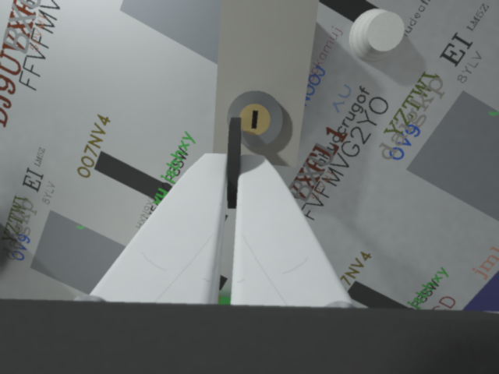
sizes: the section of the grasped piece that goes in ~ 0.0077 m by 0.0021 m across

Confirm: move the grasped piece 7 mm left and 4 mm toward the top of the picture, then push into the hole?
Not yet. That move goes the wrong way. Tilt the grasped piece's back end 4 degrees left and 5 degrees toward the top of the picture, pivoting on its leading end. Twist it 3 degrees clockwise, as seen from its back end. Shift the grasped piece 7 mm right and 4 mm toward the top of the picture. Then slide it straight in.

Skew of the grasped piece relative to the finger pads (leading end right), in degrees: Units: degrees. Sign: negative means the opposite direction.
0

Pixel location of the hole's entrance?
(254, 119)

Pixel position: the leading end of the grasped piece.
(239, 128)

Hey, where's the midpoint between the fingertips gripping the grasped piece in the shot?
(234, 163)

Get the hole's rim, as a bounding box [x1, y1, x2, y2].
[251, 110, 258, 129]

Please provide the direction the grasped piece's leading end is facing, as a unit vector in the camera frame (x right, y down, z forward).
[-0.01, -0.39, 0.92]

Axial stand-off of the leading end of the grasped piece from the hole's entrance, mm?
Can't tell exactly when looking along the axis: probably 0 to 16 mm. A side view would help.

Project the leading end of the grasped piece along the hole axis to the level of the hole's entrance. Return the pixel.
(239, 127)

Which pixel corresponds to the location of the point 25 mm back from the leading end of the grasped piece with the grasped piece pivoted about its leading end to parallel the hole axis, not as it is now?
(232, 138)
